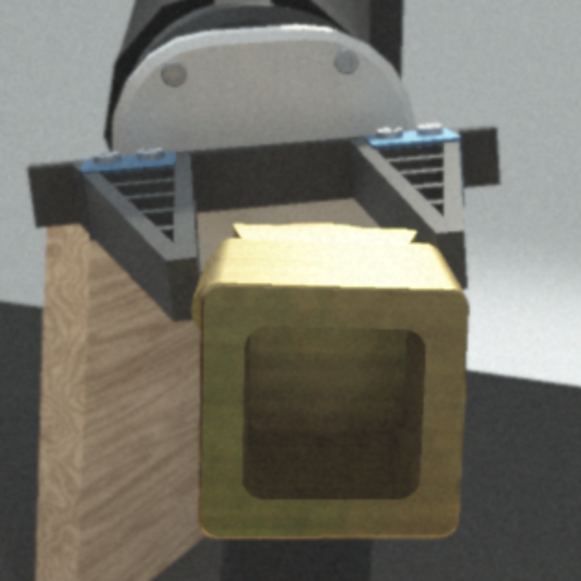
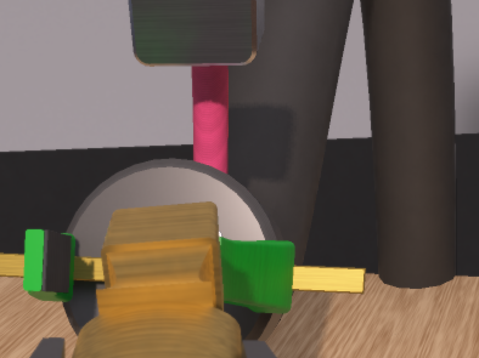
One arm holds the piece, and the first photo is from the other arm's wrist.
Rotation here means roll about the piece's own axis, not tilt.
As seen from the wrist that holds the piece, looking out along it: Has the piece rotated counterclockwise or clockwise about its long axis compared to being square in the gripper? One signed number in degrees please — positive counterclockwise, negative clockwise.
7

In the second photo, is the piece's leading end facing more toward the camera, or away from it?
Away

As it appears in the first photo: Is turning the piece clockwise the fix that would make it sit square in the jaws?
No
